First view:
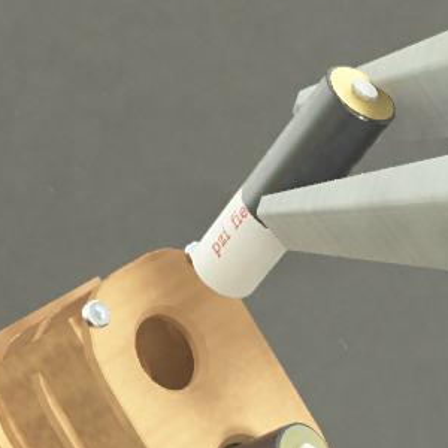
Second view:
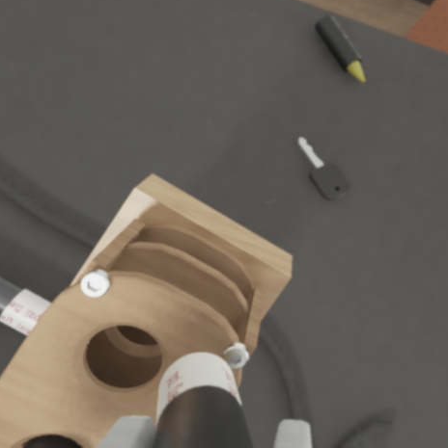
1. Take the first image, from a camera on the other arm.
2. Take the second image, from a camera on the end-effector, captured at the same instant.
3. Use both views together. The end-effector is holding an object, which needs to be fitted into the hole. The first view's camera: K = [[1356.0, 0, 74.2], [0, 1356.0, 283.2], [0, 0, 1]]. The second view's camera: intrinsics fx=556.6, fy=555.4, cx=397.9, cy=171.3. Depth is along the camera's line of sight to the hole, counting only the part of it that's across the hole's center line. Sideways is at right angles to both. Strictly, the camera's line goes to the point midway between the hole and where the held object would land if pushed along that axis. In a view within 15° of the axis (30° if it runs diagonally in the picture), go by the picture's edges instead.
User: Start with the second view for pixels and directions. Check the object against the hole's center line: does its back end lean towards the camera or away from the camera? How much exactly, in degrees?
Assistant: towards, 16°
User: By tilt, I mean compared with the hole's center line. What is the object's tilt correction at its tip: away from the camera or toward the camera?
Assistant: The tip needs 16° toward the camera.
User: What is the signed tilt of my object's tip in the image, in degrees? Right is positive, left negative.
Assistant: -6°
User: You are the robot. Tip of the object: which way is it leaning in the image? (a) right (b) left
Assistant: b
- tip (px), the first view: (222, 271)
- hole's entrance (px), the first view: (172, 349)
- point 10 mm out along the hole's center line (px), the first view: (203, 332)
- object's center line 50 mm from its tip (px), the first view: (362, 93)
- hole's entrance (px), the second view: (120, 362)
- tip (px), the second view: (197, 387)
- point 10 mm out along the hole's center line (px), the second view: (104, 390)
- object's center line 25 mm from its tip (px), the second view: (202, 440)
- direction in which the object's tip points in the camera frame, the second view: [-0.37, 0.01, 0.93]
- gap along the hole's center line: 8.6 mm
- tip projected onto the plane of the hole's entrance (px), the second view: (204, 364)
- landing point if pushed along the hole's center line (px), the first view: (195, 286)
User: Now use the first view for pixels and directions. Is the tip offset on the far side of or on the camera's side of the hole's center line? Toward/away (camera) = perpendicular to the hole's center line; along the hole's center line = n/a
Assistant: far side
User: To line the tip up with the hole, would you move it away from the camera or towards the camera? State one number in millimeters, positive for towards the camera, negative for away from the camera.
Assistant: 14.6
